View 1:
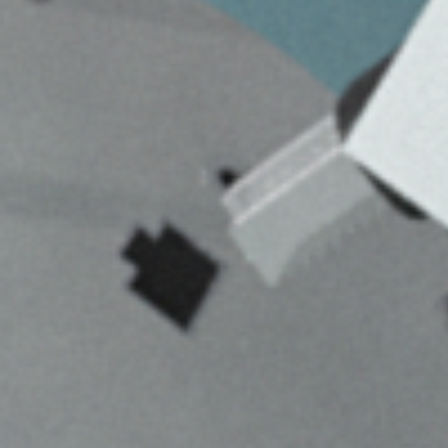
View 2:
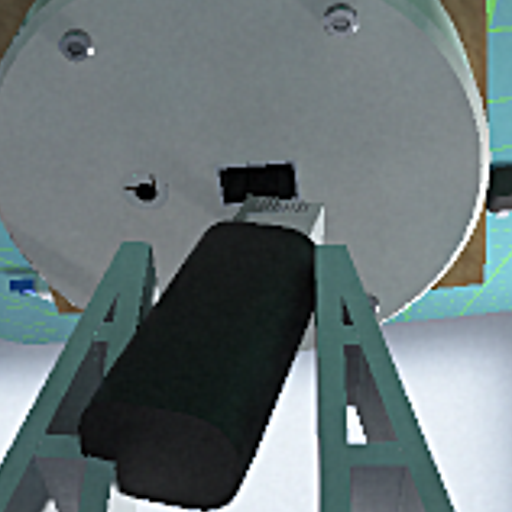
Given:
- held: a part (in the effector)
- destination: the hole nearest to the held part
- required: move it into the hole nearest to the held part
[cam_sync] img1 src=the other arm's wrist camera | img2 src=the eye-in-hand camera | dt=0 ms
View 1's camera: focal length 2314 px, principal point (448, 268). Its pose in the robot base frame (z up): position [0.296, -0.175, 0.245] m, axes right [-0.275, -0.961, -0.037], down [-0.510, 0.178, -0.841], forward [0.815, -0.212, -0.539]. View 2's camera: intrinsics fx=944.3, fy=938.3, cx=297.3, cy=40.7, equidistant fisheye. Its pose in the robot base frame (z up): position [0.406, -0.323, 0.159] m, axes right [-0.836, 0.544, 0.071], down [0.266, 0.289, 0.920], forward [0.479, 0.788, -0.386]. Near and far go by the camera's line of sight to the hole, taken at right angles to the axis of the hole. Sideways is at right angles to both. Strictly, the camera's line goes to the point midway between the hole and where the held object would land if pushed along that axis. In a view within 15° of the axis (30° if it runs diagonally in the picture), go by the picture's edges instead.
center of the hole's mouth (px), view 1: (175, 276)
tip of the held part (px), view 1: (261, 239)
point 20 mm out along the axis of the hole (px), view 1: (287, 154)
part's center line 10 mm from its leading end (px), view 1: (342, 182)
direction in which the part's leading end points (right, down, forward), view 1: [-0.78, 0.53, 0.32]
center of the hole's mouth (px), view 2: (258, 183)
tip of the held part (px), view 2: (286, 218)
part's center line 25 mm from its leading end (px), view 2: (241, 301)
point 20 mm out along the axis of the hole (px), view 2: (254, 262)
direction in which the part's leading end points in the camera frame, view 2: [0.22, -0.26, 0.94]
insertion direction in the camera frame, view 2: [-0.01, -0.46, 0.89]
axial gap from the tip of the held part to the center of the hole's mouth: 14 mm
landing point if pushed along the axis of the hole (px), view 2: (286, 166)
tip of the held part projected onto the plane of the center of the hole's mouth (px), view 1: (184, 322)

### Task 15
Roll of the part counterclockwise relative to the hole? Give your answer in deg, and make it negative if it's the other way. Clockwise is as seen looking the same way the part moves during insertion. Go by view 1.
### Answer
-6

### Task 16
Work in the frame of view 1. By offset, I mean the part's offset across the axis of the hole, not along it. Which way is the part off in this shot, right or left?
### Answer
It's off to the right.

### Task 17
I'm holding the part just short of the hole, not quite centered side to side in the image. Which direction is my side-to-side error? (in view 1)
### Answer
Rightward.

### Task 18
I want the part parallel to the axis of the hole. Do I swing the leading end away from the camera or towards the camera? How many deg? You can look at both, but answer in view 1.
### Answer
14° away

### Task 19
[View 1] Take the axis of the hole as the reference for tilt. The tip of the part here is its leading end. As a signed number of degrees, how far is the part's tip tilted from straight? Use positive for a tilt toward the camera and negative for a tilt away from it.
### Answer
+14°

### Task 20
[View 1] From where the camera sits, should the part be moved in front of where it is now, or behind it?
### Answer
behind

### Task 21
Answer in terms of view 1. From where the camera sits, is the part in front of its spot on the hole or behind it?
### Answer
in front

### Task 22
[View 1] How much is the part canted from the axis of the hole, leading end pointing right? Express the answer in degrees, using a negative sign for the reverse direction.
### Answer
-11

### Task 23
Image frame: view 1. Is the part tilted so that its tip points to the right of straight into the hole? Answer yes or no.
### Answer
no

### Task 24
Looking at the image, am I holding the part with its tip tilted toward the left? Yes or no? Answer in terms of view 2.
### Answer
No

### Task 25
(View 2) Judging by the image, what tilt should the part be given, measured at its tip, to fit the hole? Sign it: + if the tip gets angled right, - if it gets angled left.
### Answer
-13°
